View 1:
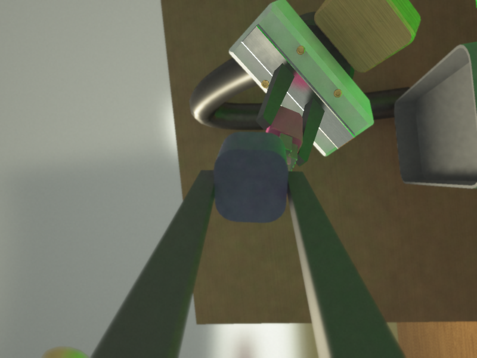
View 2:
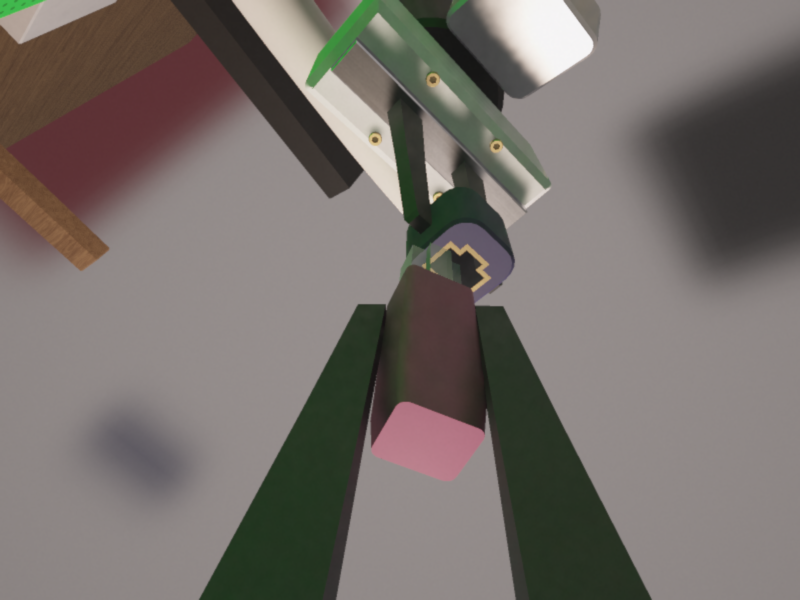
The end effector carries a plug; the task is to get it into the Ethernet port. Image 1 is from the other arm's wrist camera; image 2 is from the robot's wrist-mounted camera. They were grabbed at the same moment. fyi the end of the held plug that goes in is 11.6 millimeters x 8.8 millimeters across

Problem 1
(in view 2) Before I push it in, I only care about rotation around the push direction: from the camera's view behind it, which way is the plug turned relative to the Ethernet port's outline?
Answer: Counterclockwise
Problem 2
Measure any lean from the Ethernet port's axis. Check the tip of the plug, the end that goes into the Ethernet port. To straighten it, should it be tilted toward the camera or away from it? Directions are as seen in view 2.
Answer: Toward the camera
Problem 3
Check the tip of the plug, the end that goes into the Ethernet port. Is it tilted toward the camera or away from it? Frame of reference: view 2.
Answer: Away from it
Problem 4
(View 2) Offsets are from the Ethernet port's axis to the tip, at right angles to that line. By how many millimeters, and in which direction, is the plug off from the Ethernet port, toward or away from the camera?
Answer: 7 mm toward the camera
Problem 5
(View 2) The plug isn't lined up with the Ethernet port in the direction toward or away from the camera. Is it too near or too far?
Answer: Too near
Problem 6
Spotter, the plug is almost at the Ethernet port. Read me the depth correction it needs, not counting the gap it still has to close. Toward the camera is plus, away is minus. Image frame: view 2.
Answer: -7 mm
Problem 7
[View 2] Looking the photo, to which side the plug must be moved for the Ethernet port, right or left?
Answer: Right
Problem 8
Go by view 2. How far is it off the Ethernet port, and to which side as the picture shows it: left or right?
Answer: 6 mm to the left
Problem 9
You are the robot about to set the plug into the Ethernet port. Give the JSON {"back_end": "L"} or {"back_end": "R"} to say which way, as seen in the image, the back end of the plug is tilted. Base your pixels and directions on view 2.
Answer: {"back_end": "L"}
